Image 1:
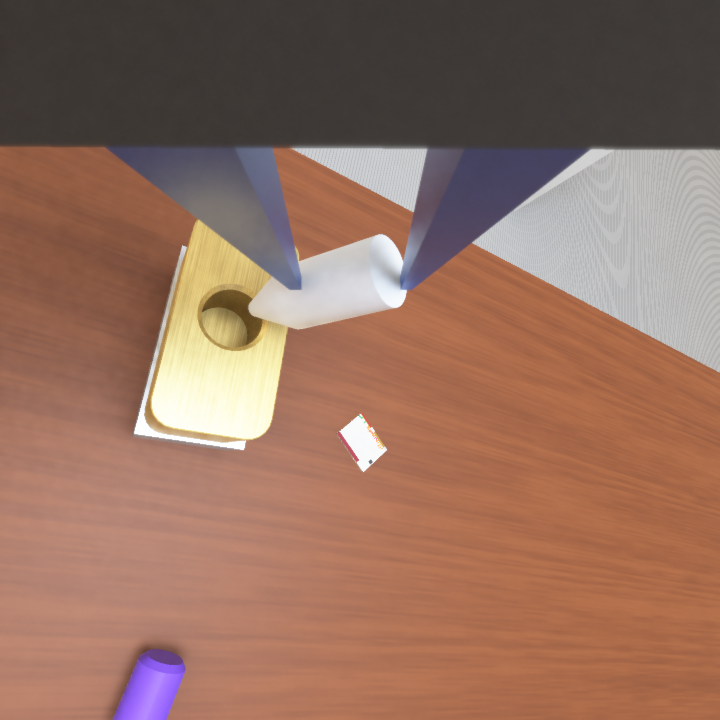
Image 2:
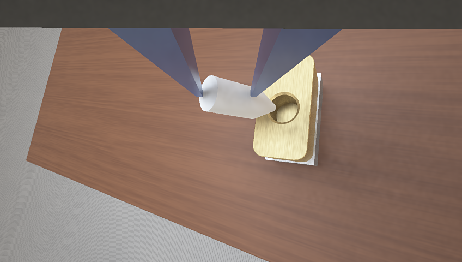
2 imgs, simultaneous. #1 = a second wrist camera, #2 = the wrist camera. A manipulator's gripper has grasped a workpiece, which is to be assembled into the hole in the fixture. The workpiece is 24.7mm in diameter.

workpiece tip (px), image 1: [254, 309]
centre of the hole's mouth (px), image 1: [234, 316]
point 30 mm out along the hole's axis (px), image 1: [252, 295]
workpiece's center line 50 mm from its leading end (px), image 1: [353, 281]
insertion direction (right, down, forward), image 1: [-0.47, 0.19, 0.87]
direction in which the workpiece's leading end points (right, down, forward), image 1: [-0.83, 0.13, 0.55]
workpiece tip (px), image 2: [273, 107]
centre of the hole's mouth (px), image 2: [282, 107]
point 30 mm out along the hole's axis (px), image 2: [273, 97]
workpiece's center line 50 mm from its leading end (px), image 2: [225, 97]
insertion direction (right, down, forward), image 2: [0.43, 0.16, 0.89]
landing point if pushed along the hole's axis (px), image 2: [275, 110]
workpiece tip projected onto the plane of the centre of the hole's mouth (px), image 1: [248, 315]

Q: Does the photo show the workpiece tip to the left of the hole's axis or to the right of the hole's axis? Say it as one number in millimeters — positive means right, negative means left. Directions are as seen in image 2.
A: -6.0

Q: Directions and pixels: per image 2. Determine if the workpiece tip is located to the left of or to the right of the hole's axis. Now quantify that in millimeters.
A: left, 6.0 mm

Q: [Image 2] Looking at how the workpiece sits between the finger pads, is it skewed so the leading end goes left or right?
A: right

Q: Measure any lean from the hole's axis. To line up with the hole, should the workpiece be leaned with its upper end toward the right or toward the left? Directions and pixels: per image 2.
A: Its upper end should be leaned toward the right.

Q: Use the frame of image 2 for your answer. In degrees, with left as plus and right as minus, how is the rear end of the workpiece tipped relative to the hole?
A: +28°

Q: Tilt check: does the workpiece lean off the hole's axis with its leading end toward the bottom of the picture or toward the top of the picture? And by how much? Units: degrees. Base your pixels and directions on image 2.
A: up, 1 degree

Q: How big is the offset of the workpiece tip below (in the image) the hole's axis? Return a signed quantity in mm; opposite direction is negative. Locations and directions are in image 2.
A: 1.7

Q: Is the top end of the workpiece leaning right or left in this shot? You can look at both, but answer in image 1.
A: Right.

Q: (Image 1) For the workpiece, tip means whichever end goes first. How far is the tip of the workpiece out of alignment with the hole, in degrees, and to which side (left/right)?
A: 28 degrees, left

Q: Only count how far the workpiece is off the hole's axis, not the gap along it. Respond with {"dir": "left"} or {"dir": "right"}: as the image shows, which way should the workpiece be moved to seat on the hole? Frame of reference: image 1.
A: {"dir": "left"}

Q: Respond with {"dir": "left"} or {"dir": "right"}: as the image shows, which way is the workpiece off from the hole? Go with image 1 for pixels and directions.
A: {"dir": "right"}
